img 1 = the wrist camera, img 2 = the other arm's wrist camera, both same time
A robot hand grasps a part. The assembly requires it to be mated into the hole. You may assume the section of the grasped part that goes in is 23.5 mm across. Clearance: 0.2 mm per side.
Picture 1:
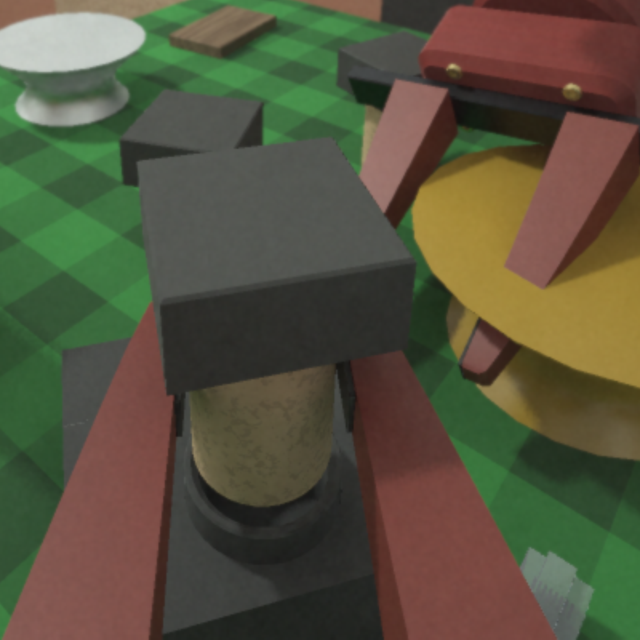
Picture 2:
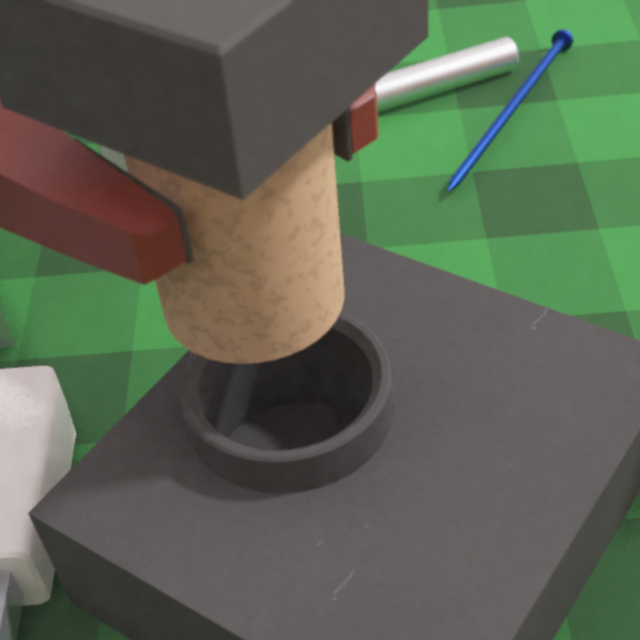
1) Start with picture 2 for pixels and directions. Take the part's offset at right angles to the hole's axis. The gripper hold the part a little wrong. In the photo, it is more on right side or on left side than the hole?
Left side
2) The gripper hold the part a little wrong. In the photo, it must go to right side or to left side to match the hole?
Right side
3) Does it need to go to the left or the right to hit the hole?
right
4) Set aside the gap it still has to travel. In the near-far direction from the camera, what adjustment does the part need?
Move it nearer the camera.
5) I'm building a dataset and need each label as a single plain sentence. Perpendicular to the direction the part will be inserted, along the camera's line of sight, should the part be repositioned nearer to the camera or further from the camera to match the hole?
It should be repositioned nearer to the camera.
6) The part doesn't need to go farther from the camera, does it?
No, it doesn't.
